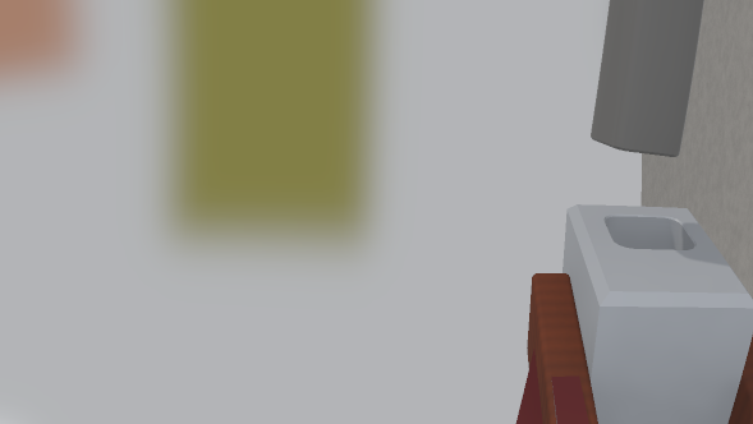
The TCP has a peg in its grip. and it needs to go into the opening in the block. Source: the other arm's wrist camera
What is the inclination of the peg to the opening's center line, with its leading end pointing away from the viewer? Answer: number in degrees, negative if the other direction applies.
-10
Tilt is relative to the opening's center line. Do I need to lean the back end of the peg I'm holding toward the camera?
Yes.
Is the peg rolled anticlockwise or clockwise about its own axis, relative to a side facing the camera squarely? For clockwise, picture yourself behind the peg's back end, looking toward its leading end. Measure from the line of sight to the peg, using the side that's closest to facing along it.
anticlockwise
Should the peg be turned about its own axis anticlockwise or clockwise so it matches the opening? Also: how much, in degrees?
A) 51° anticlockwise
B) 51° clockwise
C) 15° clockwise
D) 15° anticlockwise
C
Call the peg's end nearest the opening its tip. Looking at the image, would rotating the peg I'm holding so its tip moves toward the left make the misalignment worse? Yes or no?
Yes
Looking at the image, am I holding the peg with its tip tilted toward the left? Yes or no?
Yes
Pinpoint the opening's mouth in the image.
[649, 231]
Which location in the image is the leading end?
[633, 147]
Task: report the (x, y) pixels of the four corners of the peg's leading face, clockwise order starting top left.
[588, 138], [645, 145], [680, 158], [620, 150]
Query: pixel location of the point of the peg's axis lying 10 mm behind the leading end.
[644, 80]
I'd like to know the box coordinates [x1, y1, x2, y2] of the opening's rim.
[602, 214, 699, 250]
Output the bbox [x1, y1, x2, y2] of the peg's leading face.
[588, 138, 680, 158]
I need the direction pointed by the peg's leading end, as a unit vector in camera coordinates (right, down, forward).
[-0.11, 0.90, 0.42]
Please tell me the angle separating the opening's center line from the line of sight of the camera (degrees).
67
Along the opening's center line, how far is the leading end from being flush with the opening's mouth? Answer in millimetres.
12.2 mm
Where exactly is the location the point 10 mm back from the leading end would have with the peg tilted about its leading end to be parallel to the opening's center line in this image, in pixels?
[639, 81]
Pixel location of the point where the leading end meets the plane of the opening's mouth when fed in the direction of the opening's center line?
[626, 223]
